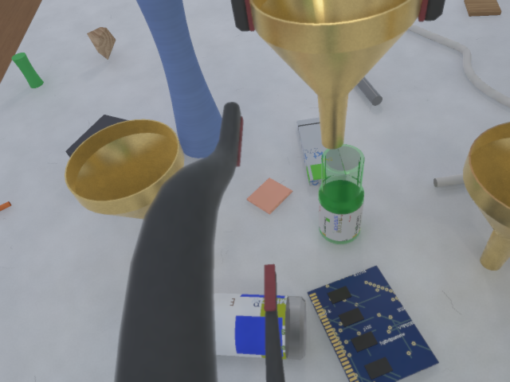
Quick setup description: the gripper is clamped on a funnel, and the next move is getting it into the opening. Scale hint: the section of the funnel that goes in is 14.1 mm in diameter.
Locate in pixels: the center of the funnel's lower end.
[332, 141]

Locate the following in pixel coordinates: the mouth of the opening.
[342, 158]

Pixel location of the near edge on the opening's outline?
[342, 170]

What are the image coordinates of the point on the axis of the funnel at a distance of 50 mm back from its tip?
[333, 53]

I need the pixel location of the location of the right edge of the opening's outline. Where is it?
[360, 158]

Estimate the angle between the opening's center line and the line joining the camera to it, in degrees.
45°

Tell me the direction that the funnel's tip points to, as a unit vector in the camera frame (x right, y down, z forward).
[0.15, 0.64, 0.75]

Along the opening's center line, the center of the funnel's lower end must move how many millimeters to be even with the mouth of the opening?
9.4 mm

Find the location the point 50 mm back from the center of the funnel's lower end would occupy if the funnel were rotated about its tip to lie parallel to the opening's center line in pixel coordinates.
[334, 53]

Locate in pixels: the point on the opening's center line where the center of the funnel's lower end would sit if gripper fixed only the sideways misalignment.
[343, 144]

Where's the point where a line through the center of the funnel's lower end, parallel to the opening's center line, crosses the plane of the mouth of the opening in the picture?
[332, 154]

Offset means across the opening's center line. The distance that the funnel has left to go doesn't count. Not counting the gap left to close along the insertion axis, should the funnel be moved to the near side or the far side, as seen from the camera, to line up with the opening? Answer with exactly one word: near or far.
near

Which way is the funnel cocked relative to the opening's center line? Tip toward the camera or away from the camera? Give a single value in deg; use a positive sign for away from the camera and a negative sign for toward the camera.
0

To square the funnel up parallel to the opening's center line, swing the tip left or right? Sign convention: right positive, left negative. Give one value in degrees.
-1

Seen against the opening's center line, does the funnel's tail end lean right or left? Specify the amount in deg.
Left, 1°

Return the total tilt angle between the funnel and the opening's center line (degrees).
1°
